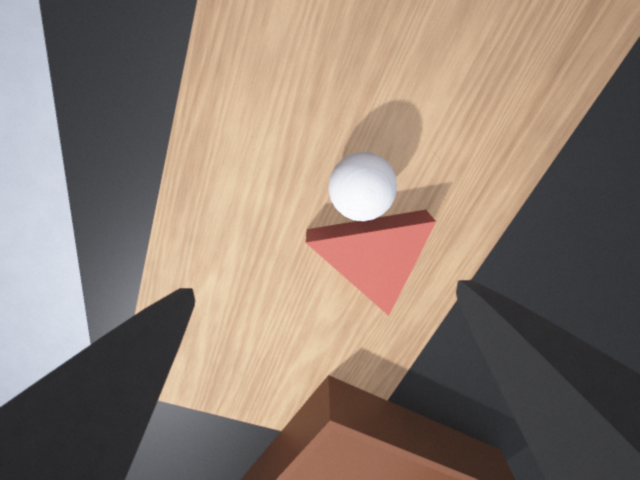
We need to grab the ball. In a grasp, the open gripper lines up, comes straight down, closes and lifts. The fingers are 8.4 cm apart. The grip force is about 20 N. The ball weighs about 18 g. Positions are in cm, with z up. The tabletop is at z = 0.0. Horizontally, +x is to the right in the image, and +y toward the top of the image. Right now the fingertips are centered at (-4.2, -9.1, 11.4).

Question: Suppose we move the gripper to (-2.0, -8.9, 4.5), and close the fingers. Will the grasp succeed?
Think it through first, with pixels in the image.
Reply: Open fingertips: (284, 211) and (450, 206)
Their height above the table: 4.5 cm
Way in: clear.
Between the pads: nothing. They close 0.6 cm short of it.
Answer: No

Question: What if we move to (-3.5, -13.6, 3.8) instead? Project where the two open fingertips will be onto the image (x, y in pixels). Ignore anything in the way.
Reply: (262, 283) and (405, 279)

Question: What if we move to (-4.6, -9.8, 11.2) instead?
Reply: (189, 309) and (439, 302)

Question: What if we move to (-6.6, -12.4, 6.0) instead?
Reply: (193, 286) and (357, 281)

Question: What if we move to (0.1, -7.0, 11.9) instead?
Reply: (332, 243) and (631, 234)

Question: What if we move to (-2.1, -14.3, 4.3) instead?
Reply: (286, 298) and (431, 294)

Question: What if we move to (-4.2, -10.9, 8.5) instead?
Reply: (224, 290) and (422, 285)

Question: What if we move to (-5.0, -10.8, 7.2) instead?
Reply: (214, 272) and (398, 266)
